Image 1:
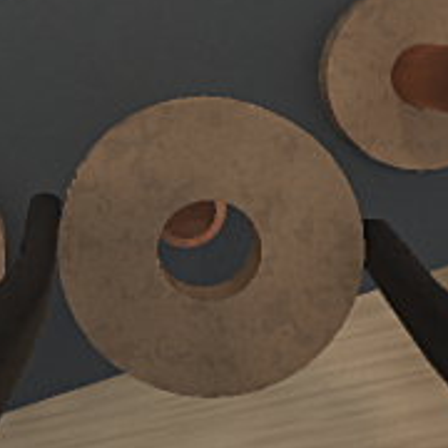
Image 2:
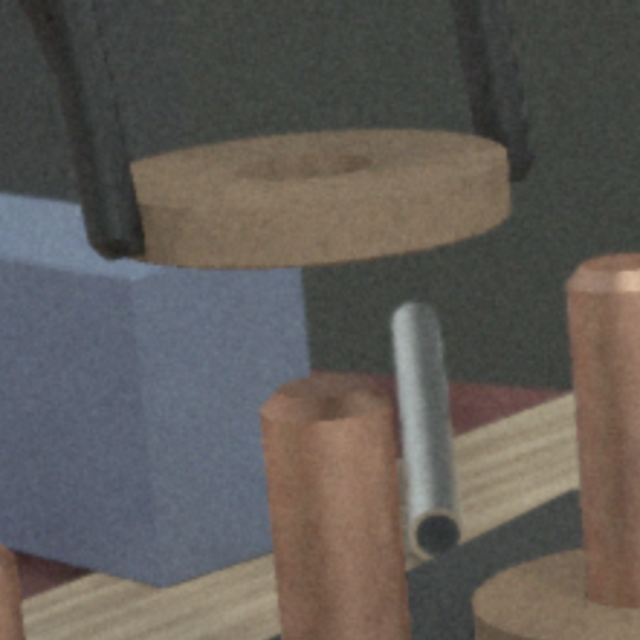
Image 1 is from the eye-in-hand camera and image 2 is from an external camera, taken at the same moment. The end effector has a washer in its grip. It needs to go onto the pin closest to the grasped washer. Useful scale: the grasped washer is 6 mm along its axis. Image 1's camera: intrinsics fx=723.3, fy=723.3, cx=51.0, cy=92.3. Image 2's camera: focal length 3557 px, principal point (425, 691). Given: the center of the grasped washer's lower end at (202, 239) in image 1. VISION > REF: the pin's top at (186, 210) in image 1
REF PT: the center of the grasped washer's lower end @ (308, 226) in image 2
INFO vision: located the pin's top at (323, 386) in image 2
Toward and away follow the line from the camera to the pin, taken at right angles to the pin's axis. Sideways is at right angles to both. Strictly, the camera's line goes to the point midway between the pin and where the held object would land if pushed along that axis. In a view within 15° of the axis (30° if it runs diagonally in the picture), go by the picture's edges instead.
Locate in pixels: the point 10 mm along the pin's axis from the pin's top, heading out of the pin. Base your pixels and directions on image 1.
(195, 225)
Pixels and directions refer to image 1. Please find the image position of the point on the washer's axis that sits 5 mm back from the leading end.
(207, 248)
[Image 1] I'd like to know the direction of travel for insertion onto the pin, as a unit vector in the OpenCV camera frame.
[0.05, -0.07, 1.00]
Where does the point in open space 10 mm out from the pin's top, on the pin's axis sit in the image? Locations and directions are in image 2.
(315, 293)
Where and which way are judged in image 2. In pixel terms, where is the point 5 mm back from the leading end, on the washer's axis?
(304, 178)
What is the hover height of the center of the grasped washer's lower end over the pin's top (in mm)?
17.1
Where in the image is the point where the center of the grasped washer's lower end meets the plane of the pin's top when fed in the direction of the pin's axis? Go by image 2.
(323, 386)
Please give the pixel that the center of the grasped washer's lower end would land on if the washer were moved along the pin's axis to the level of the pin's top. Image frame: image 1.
(186, 211)
